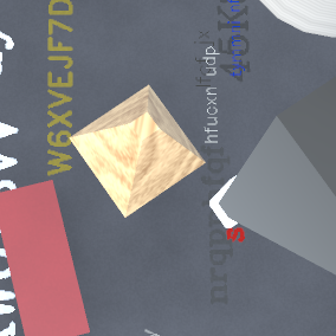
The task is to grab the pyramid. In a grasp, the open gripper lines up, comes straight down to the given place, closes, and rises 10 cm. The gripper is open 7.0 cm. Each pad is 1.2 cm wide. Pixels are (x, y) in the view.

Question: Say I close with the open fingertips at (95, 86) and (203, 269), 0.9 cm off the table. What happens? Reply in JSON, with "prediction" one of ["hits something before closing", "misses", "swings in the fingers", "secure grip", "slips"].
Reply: {"prediction": "secure grip"}
